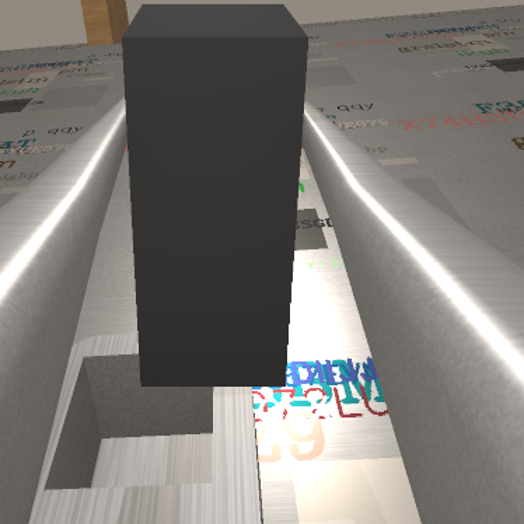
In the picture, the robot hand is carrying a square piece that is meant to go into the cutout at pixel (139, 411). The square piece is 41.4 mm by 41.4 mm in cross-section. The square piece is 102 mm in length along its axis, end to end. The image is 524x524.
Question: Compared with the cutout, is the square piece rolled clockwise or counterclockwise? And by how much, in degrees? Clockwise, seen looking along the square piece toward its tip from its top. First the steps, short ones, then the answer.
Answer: Across its tip, its midline runs from (148, 332) to (276, 332)
Matched to the cutout, that would run from (148, 331) to (276, 333)
So it's rolled about 1° counterclockwise
Final answer: counterclockwise, 1°
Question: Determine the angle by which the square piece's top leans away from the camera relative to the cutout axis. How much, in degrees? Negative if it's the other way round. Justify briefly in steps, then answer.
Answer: If it were straight, the square piece would be seen about 47° from end-on
It's seen about 47° from end-on
Its top leans 47 - 47 = 0°
Final answer: 0
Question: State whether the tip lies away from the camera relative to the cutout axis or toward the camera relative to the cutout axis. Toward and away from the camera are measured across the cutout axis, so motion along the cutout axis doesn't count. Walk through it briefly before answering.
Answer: Tip at (212, 332), cutout at (139, 411)
Gap along the axis ≈ 3.8 mm
Pushed straight in, it lands at (213, 341)
Its miss has a component of 53.0 px away from the camera
Scale that way ≈ 2.64 px/mm
Offset = 53.0 / 2.64 = 20.1 mm
Final answer: away
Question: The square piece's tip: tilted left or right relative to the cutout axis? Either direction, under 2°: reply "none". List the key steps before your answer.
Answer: Tip at (212, 332)
50 mm back along its center line: (213, 195)
If it were straight, that would be at (196, 196)
The difference has a component of 15.7 px right
At about 3.43 px/mm, that's 15.7 / 3.43 = 4.6 mm
Its top leans asin(4.6 / 50) = 5° that way, so its tip points left
Final answer: left
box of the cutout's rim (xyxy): [43, 349, 213, 490]
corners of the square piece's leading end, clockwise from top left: (153, 289), (269, 289), (285, 386), (140, 386)
